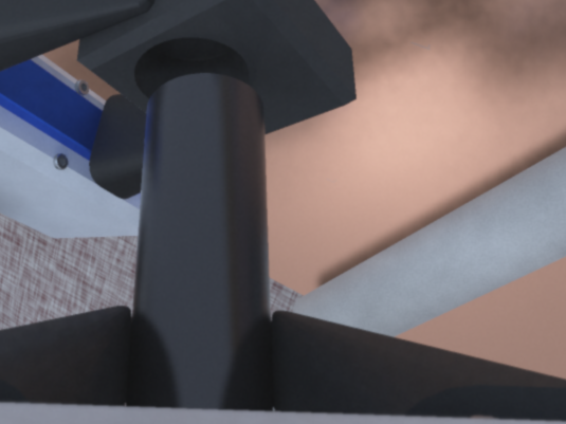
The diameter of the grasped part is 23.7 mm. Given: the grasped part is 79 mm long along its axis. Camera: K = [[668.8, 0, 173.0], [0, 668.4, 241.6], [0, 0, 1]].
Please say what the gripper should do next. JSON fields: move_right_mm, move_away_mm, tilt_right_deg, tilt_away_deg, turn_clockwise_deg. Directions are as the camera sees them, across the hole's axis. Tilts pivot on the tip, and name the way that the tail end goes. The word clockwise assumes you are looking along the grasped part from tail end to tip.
{"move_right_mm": -3.0, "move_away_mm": 2.0, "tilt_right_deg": 0, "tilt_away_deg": 3, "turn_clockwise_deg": 0}
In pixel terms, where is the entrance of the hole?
(191, 77)
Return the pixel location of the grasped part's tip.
(205, 113)
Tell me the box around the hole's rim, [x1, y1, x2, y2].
[134, 37, 249, 111]
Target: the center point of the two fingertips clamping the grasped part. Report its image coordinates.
(200, 349)
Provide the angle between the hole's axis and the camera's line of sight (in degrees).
52°
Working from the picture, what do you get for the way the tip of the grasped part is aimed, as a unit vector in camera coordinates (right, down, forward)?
[0.04, -0.89, 0.46]
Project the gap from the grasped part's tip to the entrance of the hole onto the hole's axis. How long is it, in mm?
10.6 mm
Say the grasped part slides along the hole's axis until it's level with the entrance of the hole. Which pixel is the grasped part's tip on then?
(206, 71)
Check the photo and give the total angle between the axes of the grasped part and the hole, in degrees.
3°
